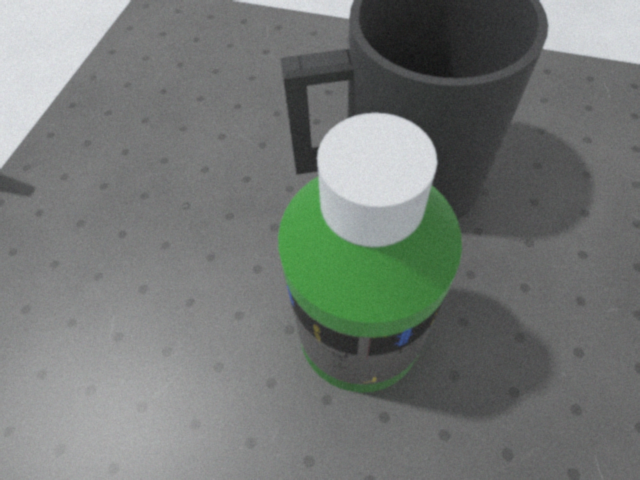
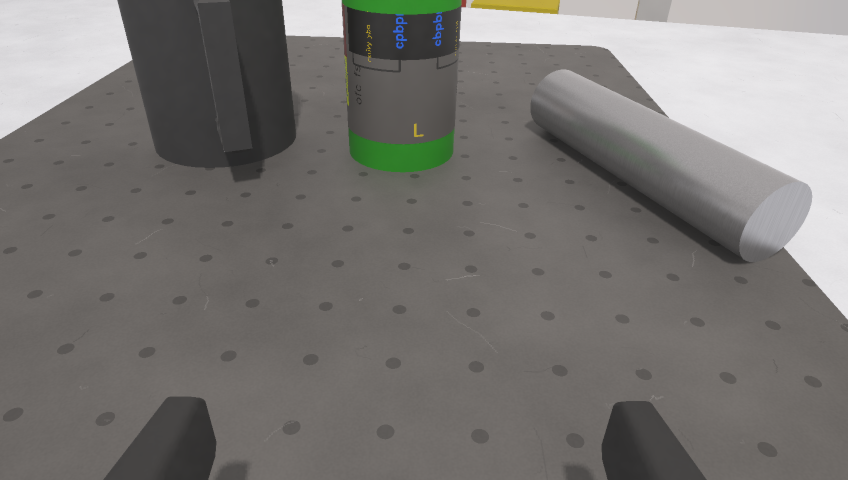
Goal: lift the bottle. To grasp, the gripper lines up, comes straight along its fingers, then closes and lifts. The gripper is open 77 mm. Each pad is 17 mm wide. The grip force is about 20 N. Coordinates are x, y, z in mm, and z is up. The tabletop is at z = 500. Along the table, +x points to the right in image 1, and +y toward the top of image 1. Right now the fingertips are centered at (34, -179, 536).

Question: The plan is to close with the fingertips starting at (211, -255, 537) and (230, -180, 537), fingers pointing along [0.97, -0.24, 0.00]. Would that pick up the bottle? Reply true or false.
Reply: false
